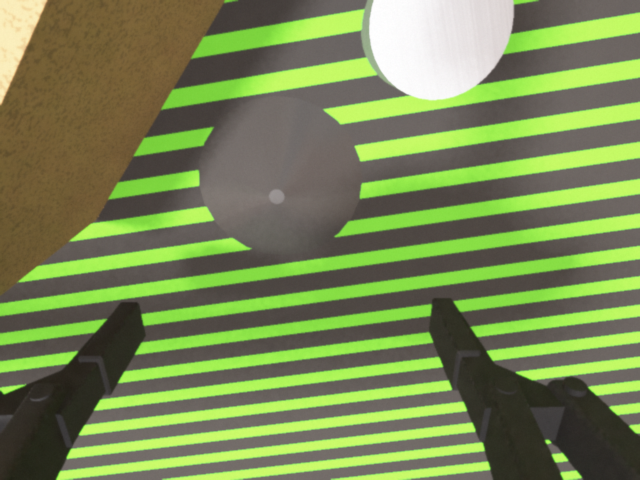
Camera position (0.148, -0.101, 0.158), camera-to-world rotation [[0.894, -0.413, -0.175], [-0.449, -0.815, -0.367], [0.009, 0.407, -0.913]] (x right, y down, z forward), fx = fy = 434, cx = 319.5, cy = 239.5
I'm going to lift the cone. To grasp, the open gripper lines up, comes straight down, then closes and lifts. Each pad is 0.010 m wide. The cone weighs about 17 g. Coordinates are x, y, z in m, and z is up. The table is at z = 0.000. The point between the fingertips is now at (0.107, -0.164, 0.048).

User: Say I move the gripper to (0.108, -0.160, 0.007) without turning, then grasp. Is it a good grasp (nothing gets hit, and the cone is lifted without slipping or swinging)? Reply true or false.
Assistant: false
